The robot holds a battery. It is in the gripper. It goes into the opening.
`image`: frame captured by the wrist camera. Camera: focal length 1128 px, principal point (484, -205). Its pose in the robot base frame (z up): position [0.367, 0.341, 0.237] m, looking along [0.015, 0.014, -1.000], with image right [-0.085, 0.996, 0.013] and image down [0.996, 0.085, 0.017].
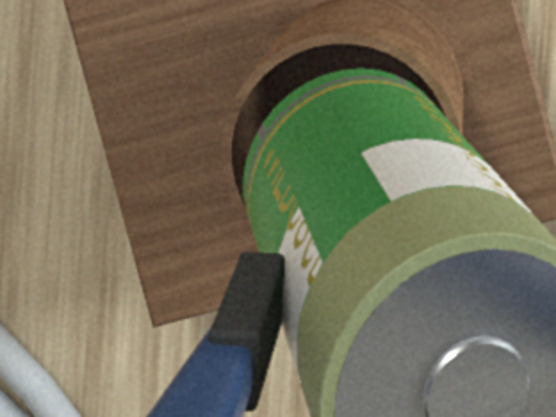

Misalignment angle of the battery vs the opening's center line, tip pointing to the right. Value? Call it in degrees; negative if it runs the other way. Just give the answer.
-18.1
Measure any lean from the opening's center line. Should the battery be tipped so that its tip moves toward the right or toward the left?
Its tip should move toward the right.
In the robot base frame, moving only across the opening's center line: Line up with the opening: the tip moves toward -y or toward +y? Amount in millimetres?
-y, 2.1 mm
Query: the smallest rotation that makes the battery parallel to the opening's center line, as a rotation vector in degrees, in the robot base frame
[18, -1, 0]
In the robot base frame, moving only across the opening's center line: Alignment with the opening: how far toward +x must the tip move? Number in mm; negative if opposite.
-0.7
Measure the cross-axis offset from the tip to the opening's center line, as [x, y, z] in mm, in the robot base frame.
[-0.7, -2.1, 0.0]
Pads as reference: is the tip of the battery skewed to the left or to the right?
Left
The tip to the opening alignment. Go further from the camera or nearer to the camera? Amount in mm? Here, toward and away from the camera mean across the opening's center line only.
Nearer, 0.3 mm
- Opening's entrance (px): (341, 153)
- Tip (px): (350, 172)
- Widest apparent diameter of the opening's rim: 221 px
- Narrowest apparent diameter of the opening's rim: 217 px
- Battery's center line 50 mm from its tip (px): (443, 335)
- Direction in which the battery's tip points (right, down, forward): [-0.33, -0.06, 0.94]
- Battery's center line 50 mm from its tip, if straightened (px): (302, 329)
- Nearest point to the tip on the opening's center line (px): (337, 166)
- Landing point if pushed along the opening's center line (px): (354, 158)
